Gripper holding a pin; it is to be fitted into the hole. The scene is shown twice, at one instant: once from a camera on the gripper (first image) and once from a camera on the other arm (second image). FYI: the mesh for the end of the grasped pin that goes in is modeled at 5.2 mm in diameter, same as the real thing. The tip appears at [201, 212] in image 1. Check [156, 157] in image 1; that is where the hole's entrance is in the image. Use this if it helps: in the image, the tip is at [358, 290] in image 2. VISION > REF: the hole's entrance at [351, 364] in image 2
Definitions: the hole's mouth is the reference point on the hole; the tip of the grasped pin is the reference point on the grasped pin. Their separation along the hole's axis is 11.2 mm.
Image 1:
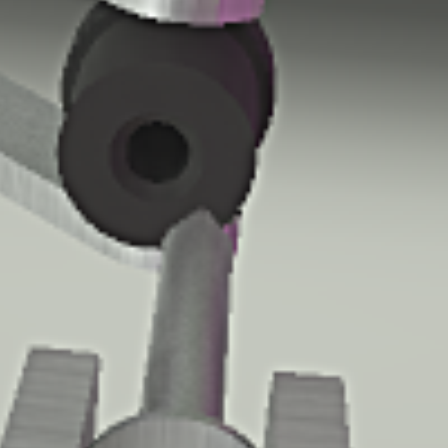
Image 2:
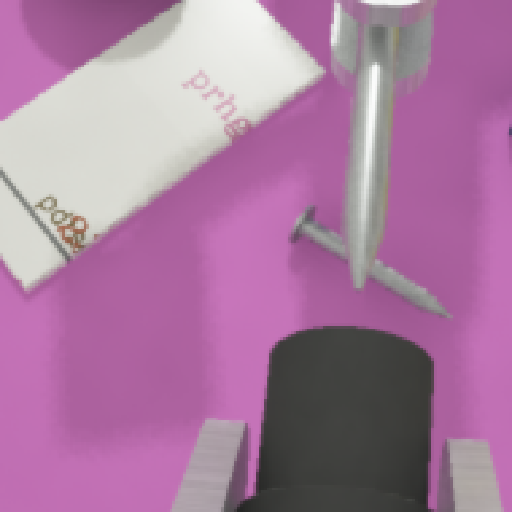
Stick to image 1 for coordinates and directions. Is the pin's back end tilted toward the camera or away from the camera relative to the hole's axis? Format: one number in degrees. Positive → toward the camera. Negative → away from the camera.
0.0
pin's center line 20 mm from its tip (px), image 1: [191, 318]
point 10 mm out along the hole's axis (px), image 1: [149, 200]
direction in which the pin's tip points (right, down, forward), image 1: [0.02, -0.19, 0.98]
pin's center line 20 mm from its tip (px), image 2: [369, 146]
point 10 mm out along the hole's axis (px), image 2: [358, 280]
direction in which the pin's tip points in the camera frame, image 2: [-0.05, 0.79, -0.61]
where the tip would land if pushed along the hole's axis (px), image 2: [351, 381]
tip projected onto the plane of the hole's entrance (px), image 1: [206, 163]
